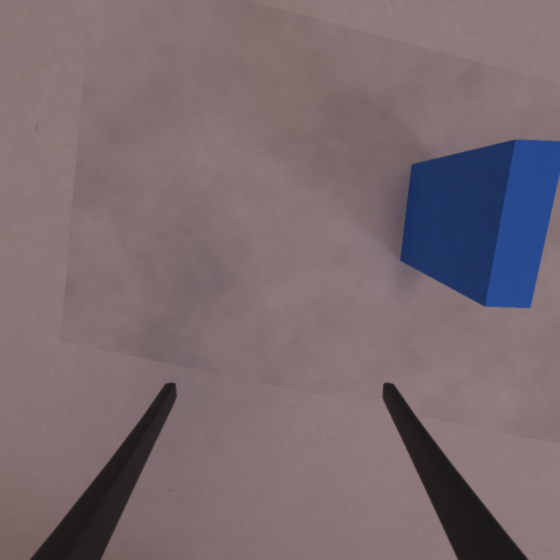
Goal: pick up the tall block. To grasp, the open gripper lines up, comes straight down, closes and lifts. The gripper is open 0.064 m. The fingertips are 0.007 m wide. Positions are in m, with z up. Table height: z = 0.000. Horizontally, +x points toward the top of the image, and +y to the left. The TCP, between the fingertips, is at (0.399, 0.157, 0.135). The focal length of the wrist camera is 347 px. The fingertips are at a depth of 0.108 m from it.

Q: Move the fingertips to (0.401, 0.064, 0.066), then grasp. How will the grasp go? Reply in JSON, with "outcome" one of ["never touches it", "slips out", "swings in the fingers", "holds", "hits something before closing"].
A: {"outcome": "never touches it"}

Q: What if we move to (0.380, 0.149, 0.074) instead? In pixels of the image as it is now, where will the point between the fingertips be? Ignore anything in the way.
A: (295, 356)

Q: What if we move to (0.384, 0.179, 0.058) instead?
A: (238, 336)

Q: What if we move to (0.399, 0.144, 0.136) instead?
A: (322, 393)

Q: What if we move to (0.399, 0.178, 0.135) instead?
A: (212, 390)
